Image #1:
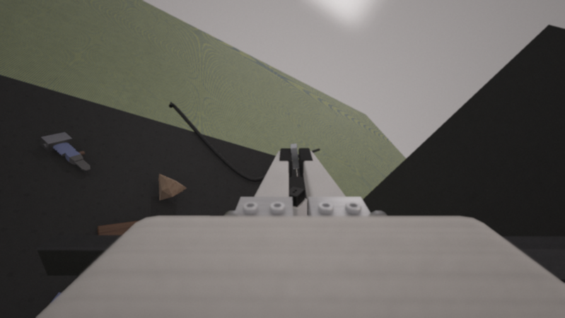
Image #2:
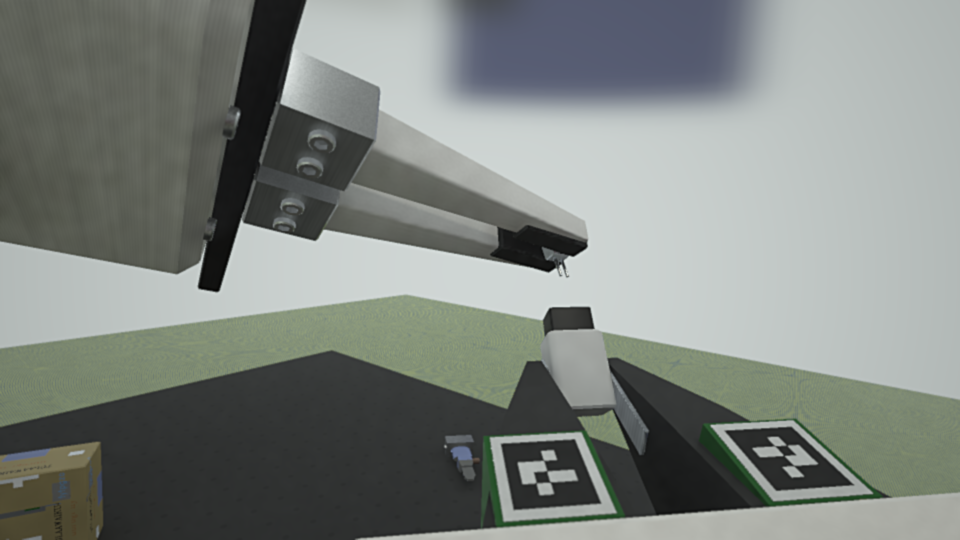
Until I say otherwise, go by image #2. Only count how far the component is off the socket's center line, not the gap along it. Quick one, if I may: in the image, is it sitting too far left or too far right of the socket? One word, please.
right
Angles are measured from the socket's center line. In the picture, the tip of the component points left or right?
right
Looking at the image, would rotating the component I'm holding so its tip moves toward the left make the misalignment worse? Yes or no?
No
